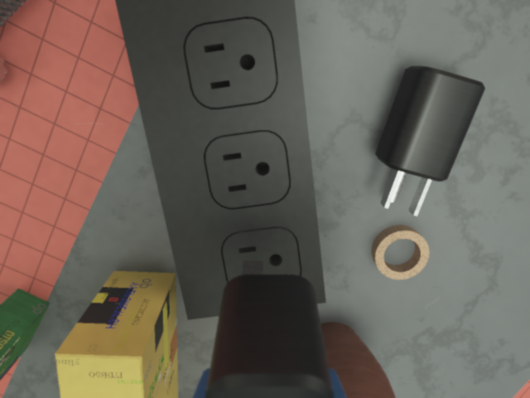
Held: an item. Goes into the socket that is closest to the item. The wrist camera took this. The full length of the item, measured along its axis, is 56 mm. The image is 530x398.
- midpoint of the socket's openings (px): (261, 261)
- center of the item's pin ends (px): (268, 278)
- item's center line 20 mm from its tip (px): (269, 317)
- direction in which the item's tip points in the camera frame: [0.01, -0.37, 0.93]
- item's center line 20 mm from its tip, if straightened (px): (270, 313)
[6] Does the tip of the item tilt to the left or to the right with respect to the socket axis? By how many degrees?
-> 1° right
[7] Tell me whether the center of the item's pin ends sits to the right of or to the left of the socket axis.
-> right
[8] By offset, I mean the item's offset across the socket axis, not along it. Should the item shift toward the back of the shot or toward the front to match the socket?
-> Toward the back
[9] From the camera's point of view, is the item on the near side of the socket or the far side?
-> The near side.
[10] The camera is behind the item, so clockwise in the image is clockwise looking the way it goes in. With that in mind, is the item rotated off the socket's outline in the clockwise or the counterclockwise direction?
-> It's rotated off in the clockwise direction.
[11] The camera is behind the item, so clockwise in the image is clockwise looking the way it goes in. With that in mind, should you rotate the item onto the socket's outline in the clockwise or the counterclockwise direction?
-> Rotate it in the counterclockwise direction.
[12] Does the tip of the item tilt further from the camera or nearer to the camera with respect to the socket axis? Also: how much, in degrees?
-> 4° nearer
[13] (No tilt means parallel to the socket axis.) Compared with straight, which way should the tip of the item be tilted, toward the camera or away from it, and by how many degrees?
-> Away from the camera, 4°
